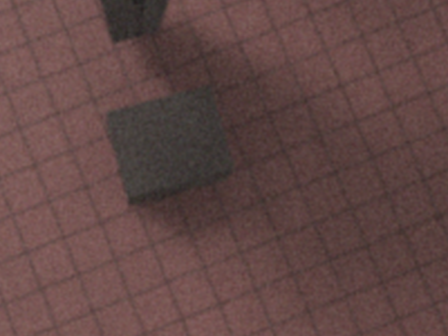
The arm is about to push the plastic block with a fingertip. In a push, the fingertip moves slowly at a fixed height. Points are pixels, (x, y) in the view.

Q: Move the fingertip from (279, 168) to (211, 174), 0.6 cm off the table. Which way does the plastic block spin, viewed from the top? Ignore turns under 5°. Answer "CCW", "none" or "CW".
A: CW
